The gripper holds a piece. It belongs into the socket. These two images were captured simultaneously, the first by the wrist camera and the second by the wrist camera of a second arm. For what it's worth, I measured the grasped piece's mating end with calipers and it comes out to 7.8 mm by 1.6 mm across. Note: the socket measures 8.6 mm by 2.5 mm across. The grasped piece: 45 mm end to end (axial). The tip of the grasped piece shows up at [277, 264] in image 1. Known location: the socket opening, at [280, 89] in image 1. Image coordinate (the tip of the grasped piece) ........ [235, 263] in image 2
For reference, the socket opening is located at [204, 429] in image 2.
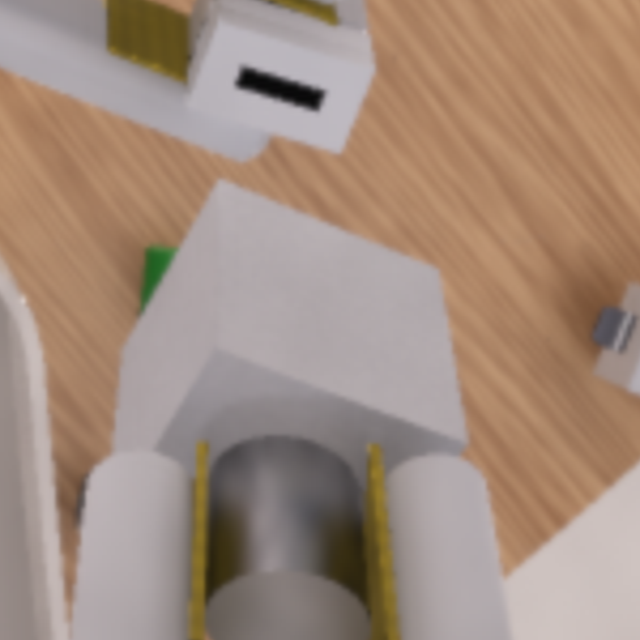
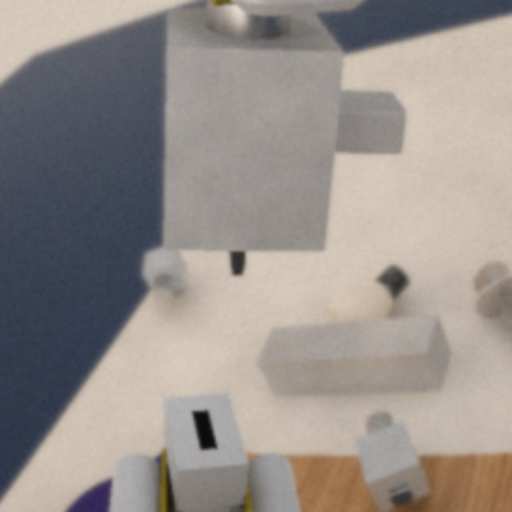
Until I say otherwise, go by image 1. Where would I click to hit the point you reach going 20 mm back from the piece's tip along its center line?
[281, 404]
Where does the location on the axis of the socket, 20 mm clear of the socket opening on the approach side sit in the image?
[286, 191]
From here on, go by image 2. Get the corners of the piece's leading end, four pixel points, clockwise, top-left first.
[229, 251], [238, 251], [242, 275], [232, 275]
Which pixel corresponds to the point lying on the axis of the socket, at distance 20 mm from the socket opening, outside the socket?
[209, 313]
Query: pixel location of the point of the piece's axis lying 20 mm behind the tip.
[243, 113]
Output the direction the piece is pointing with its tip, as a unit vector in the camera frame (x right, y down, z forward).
[-0.02, 0.93, 0.37]
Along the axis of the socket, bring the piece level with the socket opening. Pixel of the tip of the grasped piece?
[226, 426]
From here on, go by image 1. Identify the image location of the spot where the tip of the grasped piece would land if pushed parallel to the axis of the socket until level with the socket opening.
[271, 117]
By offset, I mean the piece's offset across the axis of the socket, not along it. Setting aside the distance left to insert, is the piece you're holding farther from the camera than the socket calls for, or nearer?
Farther
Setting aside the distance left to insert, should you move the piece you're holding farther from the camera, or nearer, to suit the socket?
Nearer
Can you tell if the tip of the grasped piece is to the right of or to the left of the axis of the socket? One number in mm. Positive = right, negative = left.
-1.0
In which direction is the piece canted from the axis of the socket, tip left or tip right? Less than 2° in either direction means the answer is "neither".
neither
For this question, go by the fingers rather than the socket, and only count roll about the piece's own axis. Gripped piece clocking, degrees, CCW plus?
-25°
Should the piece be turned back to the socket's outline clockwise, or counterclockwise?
counterclockwise
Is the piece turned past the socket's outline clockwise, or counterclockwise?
clockwise
